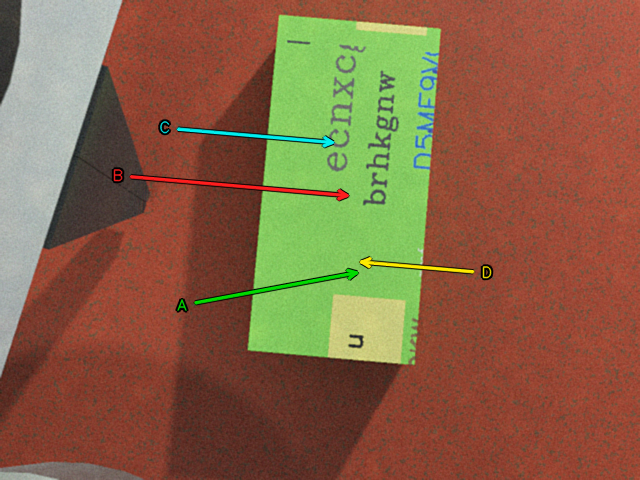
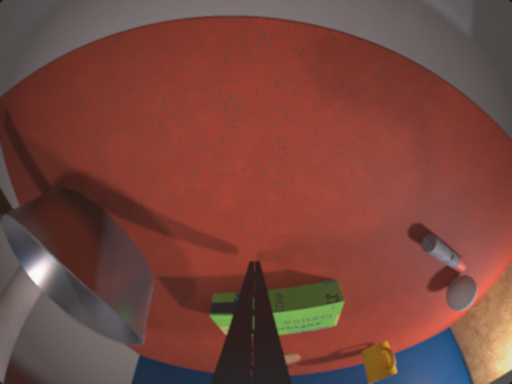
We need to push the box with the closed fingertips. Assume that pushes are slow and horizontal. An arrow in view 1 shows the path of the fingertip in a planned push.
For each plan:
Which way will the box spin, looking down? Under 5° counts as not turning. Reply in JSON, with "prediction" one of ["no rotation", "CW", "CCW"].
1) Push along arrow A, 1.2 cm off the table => {"prediction": "CCW"}
